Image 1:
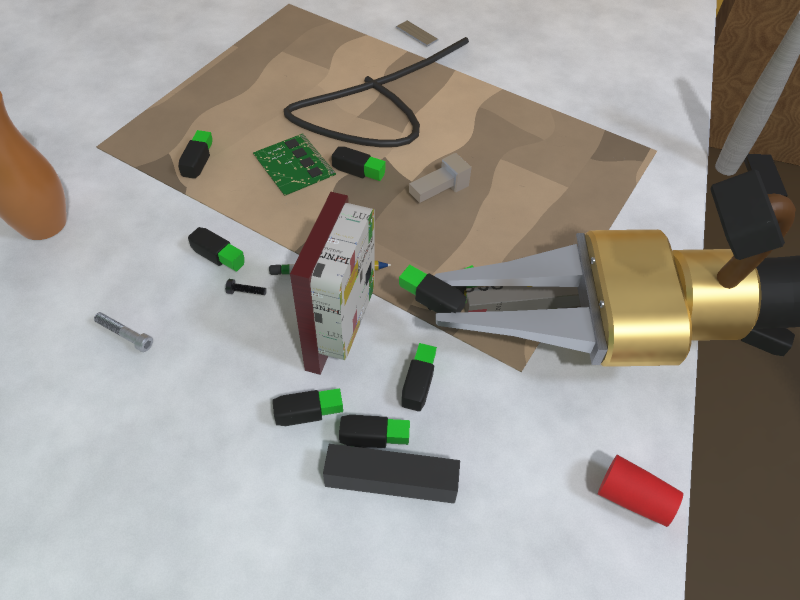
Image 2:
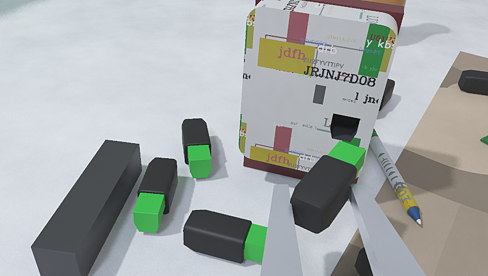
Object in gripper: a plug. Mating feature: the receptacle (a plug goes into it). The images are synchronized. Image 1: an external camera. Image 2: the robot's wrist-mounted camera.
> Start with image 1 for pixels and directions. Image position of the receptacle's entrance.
[368, 274]
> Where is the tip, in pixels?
[403, 276]
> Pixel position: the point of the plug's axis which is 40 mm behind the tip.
[454, 305]
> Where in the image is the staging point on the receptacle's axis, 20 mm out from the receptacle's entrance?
[396, 281]
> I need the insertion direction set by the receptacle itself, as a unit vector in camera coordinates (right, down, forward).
[-0.96, -0.24, 0.14]
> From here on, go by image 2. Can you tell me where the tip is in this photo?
[350, 157]
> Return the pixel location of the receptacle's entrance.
[343, 128]
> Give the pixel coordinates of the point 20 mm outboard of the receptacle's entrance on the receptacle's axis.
[339, 150]
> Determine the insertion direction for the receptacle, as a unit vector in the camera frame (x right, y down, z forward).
[0.29, -0.54, 0.79]
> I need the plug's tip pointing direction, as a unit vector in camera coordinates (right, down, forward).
[0.56, -0.48, 0.68]
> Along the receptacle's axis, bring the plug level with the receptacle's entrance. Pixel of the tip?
[354, 130]
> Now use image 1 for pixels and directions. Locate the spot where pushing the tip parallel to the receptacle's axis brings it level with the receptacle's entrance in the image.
[371, 268]
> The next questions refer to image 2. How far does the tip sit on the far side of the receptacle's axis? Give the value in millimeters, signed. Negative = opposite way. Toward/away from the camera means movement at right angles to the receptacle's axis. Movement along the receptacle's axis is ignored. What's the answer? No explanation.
0
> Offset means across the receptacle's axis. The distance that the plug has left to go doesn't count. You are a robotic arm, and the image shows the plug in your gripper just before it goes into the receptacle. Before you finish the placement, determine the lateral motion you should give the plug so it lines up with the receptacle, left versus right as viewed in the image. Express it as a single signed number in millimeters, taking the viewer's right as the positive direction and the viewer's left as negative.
-6 mm
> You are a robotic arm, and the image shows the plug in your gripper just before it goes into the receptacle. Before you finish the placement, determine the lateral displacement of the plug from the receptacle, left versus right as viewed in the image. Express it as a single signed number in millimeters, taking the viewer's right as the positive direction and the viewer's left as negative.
+6 mm
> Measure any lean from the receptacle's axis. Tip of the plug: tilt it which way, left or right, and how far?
18° to the left
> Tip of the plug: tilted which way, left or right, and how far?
18° to the right
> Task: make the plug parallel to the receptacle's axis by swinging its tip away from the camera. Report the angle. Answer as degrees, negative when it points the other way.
1
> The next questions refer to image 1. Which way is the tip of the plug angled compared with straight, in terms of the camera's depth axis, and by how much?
Away from the camera, 9°
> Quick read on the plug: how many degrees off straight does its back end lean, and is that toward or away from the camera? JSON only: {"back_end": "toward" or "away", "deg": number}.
{"back_end": "toward", "deg": 9}
